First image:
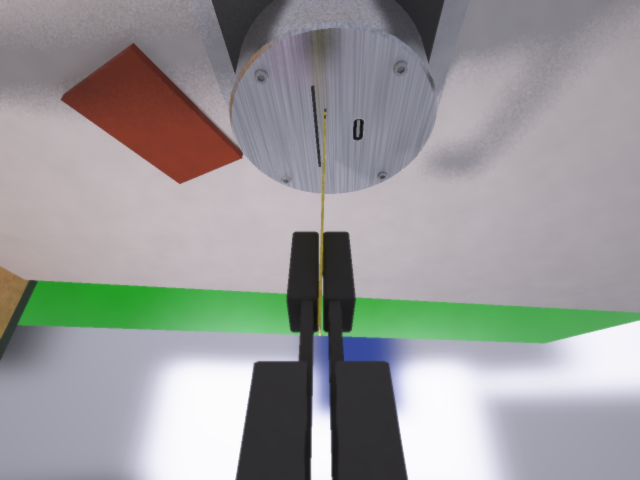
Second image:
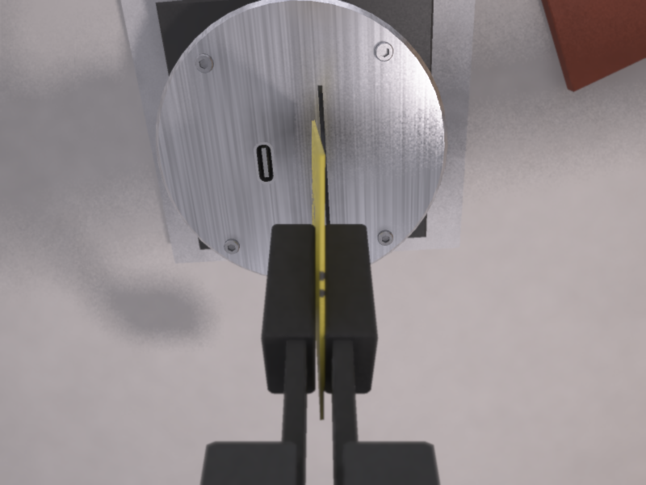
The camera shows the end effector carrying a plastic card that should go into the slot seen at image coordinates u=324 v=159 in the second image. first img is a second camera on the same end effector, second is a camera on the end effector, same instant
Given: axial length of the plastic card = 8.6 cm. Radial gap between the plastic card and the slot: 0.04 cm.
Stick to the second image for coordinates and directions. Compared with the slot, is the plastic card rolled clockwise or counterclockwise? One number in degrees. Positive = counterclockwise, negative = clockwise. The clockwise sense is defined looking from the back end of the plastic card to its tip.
-4
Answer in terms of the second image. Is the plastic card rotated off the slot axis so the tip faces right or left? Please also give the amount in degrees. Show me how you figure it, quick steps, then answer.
Tip at [313, 199]
50 mm back along its center line: [317, 241]
If it were straight, that would be at [311, 269]
The difference has a component of 5.6 px right
At about 3.88 px/mm, that's 5.6 / 3.88 = 1.4 mm
Its back end leans asin(1.4 / 50) = 2° that way, so its tip points left
Answer: 2 degrees left
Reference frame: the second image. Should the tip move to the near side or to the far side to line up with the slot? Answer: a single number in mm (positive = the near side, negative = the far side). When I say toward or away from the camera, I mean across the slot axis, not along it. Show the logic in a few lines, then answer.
The second image: tip at [313, 199], slot at [324, 159]
The first image: tip at [324, 149], slot at [316, 132]
Let g be the gap along the axis, d the offset away from the second image's camera, and s the offset to the right in the second image
s ≈ -4.1 mm
In the second image it looks 13.3 mm out along the axis: 0.29 g + 0.95 d + 0.03 s = 13.3
In the first image it looks 8.0 mm out along the axis: 0.66 g - 0.75 d + 0.02 s = 8.0
Solving: g = 21.0 mm, d = 7.7 mm
Answer: 7.7
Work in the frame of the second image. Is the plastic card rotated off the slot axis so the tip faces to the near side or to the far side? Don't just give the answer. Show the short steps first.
If it were straight, the plastic card would be seen about 21° from end-on
It's seen about 13° from end-on
Its back end leans 21 - 13 = 8° to the near side, so its tip points to the far side
Answer: Far side
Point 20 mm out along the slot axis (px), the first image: [316, 159]
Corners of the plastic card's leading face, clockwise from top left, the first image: [324, 110], [326, 110], [324, 177], [323, 177]
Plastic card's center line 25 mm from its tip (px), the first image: [323, 194]
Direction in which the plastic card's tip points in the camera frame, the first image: [0.03, -0.94, 0.35]
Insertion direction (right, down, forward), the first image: [0.00, -0.87, 0.49]
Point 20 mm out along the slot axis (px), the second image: [325, 177]
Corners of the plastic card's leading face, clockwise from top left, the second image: [311, 123], [314, 123], [314, 268], [312, 268]
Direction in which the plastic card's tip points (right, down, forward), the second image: [-0.03, -0.29, 0.96]
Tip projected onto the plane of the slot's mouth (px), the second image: [313, 179]
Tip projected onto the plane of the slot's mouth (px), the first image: [324, 120]
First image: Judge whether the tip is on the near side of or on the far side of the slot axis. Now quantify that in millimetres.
7.6 mm to the near side
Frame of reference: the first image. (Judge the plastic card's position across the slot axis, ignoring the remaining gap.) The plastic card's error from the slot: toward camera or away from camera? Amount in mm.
Toward camera, 7.6 mm.
